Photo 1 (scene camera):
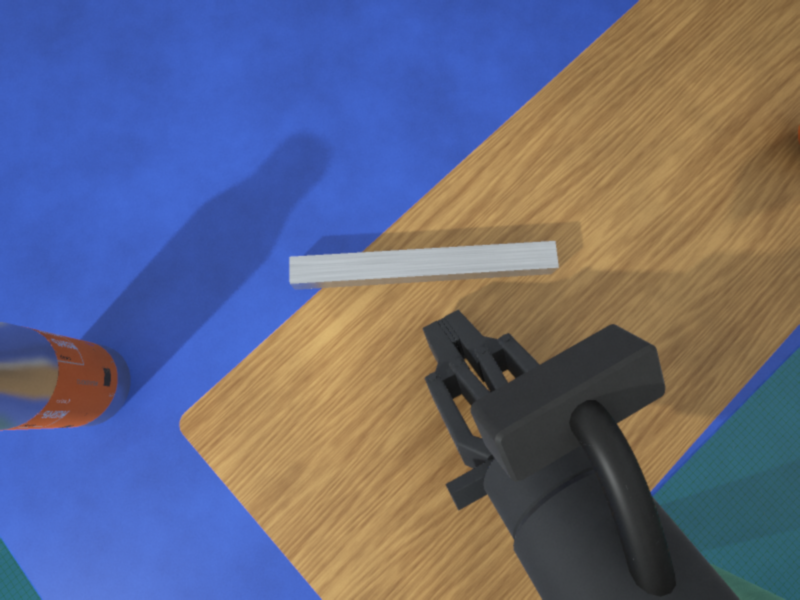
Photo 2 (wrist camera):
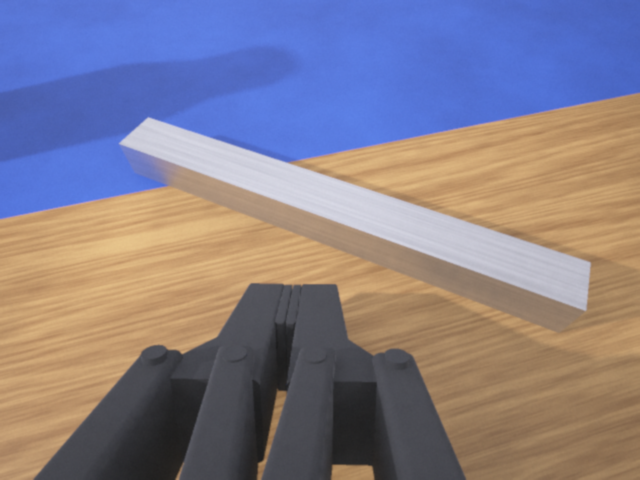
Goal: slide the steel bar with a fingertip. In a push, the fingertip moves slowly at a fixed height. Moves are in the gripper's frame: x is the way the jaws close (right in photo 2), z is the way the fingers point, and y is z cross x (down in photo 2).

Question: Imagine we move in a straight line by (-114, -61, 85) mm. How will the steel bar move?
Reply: It slides along with almost no turn.
